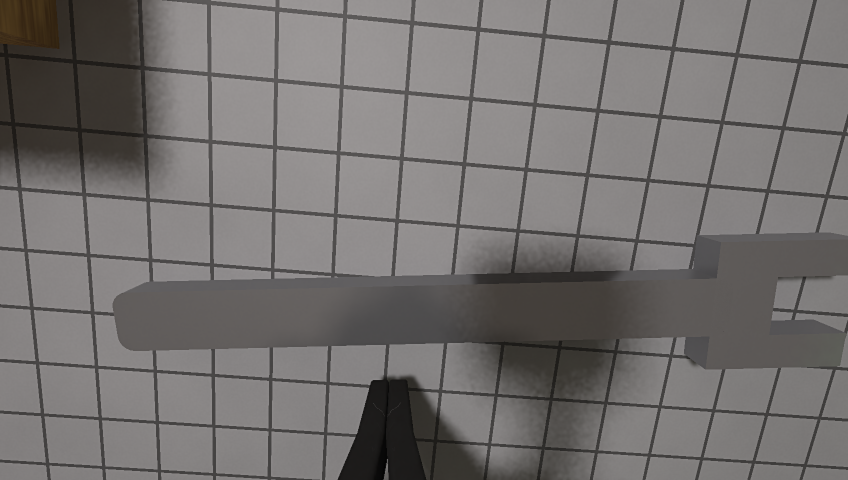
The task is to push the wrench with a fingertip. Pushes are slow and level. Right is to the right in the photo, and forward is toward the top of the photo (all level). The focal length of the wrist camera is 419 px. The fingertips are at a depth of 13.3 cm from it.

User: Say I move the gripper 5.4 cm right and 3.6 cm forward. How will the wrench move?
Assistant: It slides along with almost no turn.

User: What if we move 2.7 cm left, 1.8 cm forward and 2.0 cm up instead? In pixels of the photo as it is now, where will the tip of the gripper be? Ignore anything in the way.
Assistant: [281, 377]
